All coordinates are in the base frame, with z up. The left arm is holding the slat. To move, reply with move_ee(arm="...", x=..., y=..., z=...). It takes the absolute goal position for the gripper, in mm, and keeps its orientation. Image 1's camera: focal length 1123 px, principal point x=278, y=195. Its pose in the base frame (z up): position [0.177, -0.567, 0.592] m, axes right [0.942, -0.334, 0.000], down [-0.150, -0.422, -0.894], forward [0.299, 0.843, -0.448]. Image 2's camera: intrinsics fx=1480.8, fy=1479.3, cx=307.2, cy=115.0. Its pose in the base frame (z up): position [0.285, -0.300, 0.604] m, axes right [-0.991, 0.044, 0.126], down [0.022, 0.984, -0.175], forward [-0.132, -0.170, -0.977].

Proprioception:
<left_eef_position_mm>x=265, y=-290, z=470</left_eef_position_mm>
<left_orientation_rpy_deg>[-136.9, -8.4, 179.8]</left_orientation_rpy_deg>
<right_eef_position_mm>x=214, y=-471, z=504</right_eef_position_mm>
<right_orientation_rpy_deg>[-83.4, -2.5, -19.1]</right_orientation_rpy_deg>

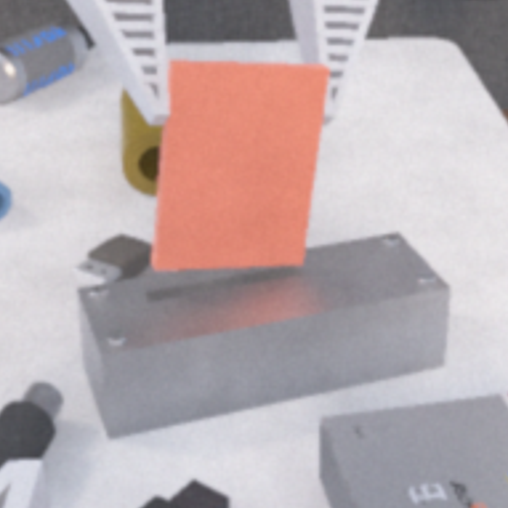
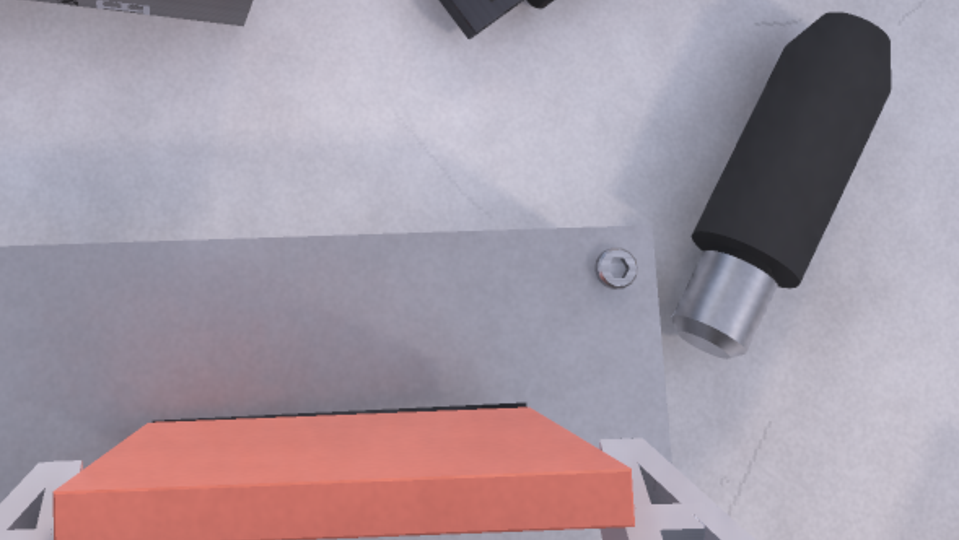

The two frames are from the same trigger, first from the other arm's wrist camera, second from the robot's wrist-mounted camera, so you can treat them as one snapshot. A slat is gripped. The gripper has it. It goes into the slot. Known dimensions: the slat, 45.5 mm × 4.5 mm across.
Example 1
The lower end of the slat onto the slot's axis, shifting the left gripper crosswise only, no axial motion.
move_ee(arm="left", x=264, y=-290, z=470)
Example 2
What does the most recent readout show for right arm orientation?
[-83.4, -2.5, -19.1]
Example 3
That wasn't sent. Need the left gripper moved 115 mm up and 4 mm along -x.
move_ee(arm="left", x=261, y=-290, z=585)
